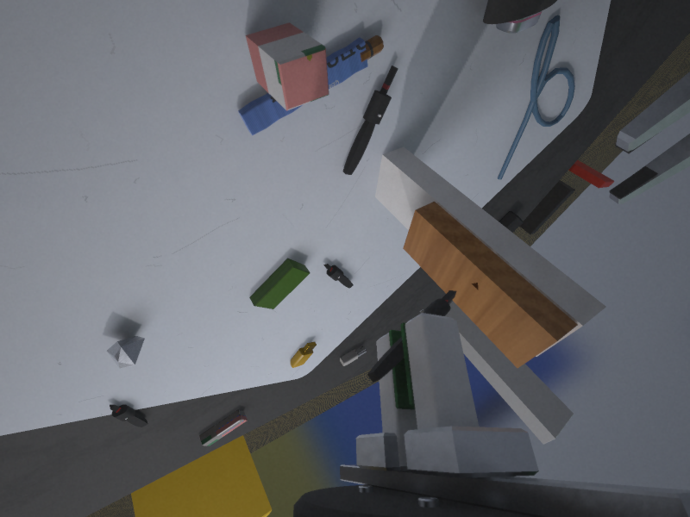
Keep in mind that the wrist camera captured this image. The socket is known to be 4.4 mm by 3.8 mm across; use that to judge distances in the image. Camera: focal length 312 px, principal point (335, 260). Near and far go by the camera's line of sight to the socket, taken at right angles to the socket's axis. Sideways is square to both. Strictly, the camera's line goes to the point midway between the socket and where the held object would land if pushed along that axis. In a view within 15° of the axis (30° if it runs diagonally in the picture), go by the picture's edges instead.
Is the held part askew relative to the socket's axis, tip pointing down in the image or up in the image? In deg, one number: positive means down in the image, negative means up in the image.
-10
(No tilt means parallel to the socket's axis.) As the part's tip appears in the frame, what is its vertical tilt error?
Tip tilted up
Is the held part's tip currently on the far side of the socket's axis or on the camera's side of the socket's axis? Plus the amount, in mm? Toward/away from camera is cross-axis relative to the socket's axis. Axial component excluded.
6.7 mm to the camera's side
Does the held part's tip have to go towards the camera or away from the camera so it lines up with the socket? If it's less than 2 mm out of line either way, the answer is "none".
Away
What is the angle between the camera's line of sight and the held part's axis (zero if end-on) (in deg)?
42
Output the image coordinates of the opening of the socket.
(475, 285)
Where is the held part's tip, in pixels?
(453, 292)
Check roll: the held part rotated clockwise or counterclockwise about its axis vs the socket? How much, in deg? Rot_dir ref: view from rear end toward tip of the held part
Unclear from this view: probably between 42° clockwise and 4° counterclockwise. A closer look or another angle would help.
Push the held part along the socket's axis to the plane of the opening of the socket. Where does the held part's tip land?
(480, 276)
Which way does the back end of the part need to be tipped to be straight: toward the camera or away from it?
The back end needs to be tipped away from the camera.
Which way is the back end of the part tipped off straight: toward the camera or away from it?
The back end is tipped toward the camera.
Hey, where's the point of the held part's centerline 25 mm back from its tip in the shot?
(424, 323)
